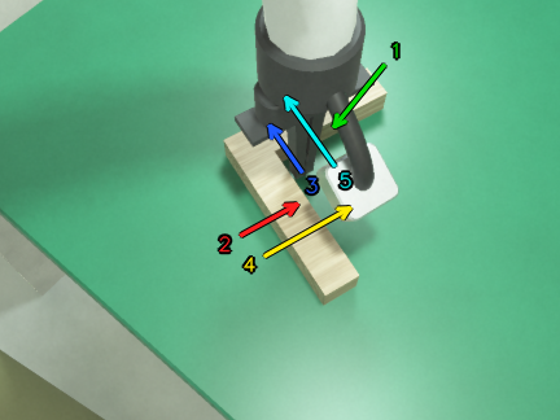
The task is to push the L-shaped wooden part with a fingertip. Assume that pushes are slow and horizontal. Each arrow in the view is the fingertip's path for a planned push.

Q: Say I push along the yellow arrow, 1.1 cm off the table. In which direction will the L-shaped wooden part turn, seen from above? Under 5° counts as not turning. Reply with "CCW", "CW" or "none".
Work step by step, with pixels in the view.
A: The push goes from (265, 255) to (349, 208).
In the view, it goes mostly right.
The center of mass is at (302, 169).
The push's line passes below the center of mass.
Pushing right, below the center of mass, turns it counterclockwise.
Answer: CCW
